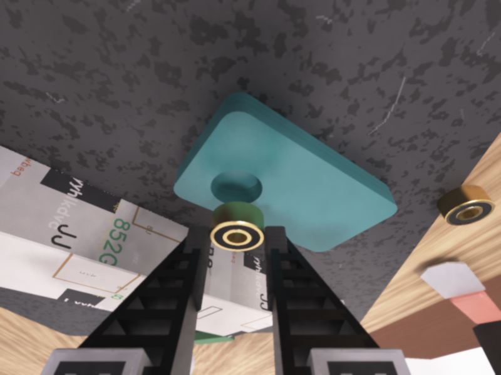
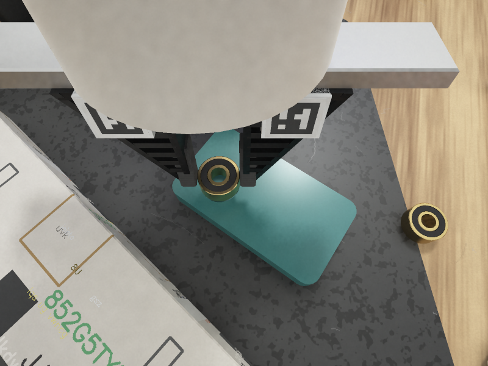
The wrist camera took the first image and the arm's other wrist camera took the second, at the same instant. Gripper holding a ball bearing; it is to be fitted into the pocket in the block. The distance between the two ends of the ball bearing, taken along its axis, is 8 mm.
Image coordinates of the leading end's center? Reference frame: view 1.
[237, 217]

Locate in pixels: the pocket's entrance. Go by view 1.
[236, 189]

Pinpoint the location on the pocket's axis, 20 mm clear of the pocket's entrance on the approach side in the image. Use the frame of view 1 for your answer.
[234, 236]

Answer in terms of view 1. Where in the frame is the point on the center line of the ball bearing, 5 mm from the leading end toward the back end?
[237, 229]

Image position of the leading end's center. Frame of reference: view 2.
[220, 182]

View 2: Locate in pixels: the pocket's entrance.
[220, 183]

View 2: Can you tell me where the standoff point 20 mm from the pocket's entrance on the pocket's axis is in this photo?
[216, 165]

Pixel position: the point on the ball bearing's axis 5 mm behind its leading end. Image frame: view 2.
[219, 177]

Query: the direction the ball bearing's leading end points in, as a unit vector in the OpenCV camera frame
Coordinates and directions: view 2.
[0.00, 0.38, 0.93]

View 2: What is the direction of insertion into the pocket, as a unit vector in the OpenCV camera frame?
[0.00, 0.38, 0.92]

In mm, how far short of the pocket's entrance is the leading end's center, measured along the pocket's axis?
10.4 mm

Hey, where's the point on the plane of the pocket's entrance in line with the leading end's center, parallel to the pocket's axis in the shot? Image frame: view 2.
[221, 190]

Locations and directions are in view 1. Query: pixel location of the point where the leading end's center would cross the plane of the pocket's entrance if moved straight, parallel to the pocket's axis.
[238, 195]

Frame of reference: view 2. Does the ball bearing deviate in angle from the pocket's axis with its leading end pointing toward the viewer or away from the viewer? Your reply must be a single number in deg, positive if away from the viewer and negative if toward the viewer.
0

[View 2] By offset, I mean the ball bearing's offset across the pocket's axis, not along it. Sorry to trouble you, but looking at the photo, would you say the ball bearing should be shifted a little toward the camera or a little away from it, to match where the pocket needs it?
away

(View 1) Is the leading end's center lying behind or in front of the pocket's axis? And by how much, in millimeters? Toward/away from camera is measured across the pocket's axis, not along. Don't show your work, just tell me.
behind, 3.4 mm

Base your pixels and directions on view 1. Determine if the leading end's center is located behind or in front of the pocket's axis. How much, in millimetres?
behind, 3.4 mm
